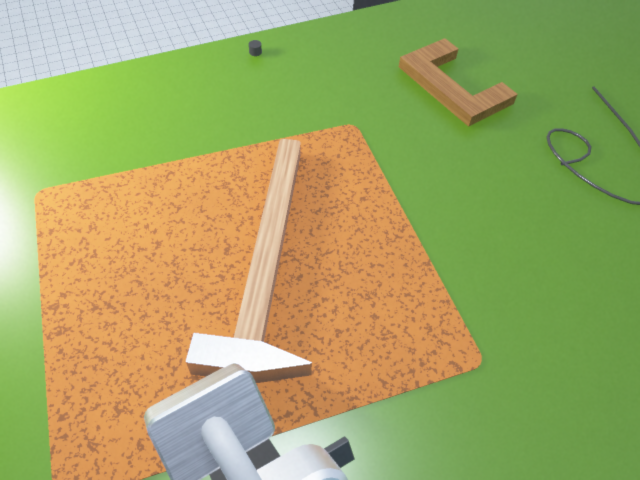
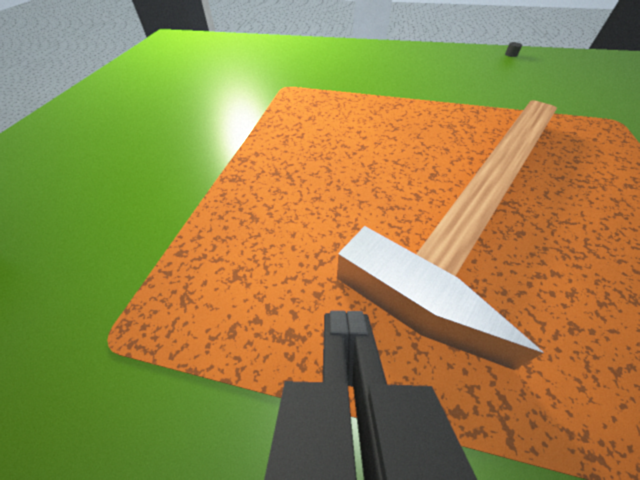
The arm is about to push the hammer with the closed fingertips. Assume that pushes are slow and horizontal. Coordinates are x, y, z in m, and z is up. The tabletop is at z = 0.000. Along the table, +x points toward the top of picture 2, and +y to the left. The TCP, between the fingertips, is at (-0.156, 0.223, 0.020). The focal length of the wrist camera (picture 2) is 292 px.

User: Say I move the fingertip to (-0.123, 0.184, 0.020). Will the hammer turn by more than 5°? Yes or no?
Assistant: No
